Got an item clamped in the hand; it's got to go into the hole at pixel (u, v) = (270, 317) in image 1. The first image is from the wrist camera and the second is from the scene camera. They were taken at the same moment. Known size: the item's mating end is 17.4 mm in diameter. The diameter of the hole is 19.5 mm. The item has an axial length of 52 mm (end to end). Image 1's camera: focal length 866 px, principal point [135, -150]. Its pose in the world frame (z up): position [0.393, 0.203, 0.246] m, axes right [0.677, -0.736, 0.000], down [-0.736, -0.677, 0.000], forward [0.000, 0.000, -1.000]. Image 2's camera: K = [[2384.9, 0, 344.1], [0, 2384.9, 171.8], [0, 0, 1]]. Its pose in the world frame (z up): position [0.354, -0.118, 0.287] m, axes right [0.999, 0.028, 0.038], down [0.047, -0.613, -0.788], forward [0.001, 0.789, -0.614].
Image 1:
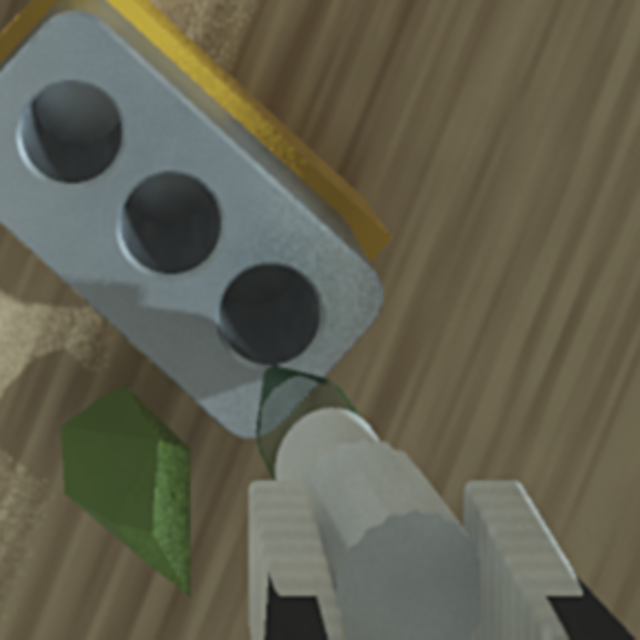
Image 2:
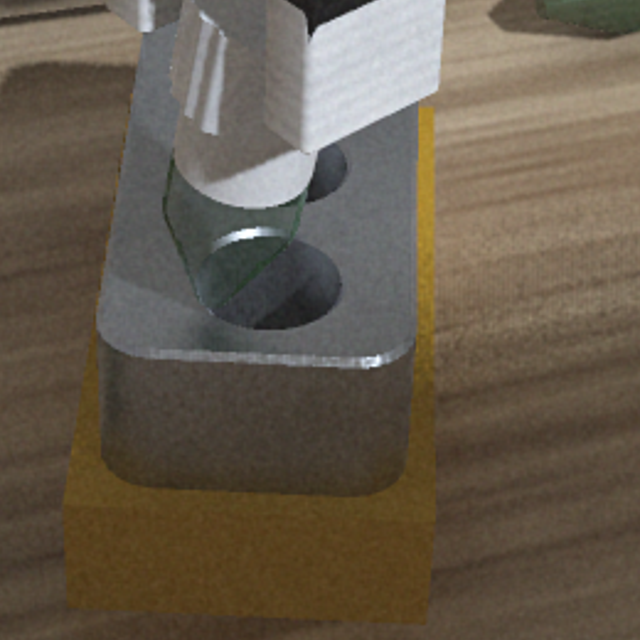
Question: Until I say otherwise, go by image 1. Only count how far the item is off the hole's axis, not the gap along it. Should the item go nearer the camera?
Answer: Yes

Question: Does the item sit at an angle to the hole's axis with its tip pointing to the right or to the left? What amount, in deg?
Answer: Left, 10.8°

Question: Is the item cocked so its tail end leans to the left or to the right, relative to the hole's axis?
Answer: Right

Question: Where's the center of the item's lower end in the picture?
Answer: [273, 377]

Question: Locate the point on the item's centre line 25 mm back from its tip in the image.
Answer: [326, 462]

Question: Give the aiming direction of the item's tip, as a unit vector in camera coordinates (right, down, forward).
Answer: [-0.18, 0.05, 0.98]

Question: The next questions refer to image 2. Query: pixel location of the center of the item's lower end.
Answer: [211, 295]

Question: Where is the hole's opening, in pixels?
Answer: [268, 277]

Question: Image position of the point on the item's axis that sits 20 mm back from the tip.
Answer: [236, 188]

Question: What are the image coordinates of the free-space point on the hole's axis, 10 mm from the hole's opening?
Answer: [270, 219]

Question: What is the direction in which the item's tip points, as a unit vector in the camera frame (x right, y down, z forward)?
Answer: [-0.19, 0.71, 0.68]

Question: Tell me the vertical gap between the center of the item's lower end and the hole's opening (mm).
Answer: 2.4 mm

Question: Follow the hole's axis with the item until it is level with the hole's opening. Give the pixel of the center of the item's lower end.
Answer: [211, 309]

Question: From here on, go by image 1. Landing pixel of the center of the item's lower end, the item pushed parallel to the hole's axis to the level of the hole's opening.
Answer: [271, 369]
